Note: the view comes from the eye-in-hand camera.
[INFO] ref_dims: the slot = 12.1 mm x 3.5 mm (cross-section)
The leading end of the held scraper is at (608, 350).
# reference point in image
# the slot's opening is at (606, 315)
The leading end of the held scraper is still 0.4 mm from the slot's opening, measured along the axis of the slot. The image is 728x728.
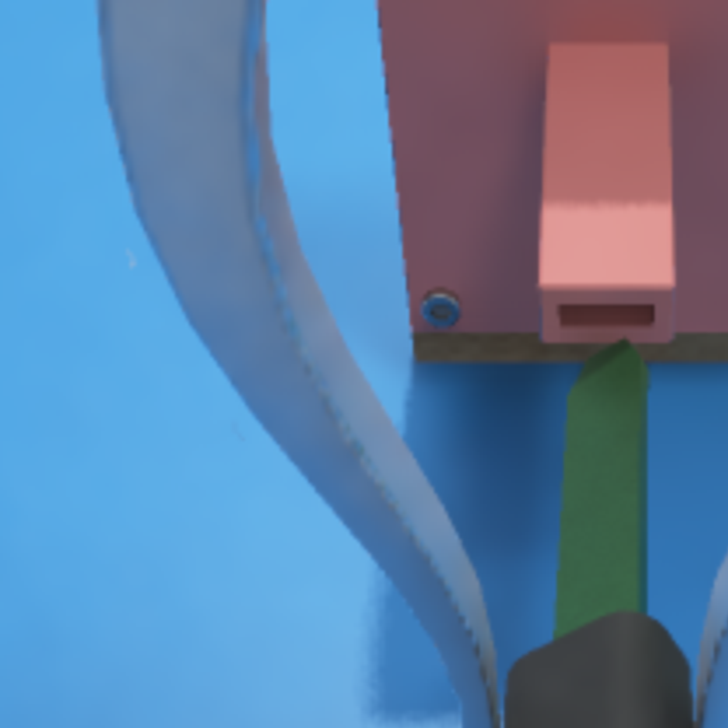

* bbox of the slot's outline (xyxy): [558, 303, 654, 327]
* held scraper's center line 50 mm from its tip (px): (601, 578)
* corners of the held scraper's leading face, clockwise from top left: (588, 358), (625, 337), (629, 343), (592, 364)
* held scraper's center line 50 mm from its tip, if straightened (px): (607, 632)
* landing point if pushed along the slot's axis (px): (608, 348)
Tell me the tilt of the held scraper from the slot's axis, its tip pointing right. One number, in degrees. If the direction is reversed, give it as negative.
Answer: 1
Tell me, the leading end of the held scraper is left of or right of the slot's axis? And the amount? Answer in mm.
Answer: right, 0.3 mm
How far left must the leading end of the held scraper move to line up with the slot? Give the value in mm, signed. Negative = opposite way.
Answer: 0.3
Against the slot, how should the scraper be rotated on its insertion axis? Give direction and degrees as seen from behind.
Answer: Clockwise 31°
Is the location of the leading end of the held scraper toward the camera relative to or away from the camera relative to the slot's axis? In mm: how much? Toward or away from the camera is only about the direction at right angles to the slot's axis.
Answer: away, 4.9 mm
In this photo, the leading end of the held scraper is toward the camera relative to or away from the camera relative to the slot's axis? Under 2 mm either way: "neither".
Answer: away
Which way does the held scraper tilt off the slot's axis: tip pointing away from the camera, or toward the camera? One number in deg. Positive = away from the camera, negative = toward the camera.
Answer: 9
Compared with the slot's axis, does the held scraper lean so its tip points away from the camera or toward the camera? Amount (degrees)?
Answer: away, 9 degrees
